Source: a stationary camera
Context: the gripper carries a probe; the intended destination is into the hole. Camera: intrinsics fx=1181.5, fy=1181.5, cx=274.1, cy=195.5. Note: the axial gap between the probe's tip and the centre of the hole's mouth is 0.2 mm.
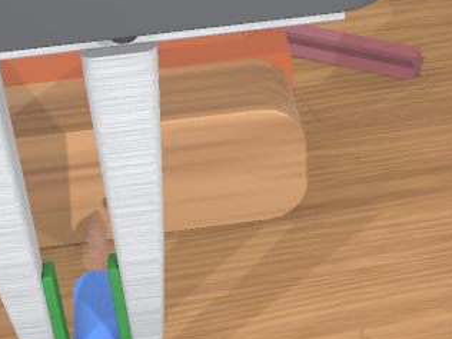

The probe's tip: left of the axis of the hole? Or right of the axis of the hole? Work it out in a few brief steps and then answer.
Tip at (97, 210), hole at (112, 202)
Gap along the axis ≈ 0.2 mm
Pushed straight in, it lands at (97, 210)
Its miss has a component of 15.2 px left
Scale that way ≈ 3.79 px/mm
Offset = 15.2 / 3.79 = 4.0 mm
Final answer: Left
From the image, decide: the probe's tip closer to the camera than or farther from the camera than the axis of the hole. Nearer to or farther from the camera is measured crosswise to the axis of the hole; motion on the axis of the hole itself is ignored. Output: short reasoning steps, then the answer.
Tip at (97, 210), hole at (112, 202)
Gap along the axis ≈ 0.2 mm
Pushed straight in, it lands at (97, 210)
Its miss has a component of 7.4 px farther from the camera
Scale that way ≈ 3.09 px/mm
Offset = 7.4 / 3.09 = 2.4 mm
Final answer: Farther
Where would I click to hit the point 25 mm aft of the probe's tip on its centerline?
(97, 268)
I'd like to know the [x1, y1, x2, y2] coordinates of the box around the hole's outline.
[102, 194, 122, 211]
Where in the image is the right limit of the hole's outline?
(122, 202)
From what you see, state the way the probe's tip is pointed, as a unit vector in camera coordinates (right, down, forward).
[-0.13, -0.57, 0.81]
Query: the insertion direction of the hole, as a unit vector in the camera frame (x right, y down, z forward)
[-0.13, -0.56, 0.82]
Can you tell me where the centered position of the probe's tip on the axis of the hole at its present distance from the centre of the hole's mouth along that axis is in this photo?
(112, 203)
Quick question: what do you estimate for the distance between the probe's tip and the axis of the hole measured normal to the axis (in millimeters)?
4.7
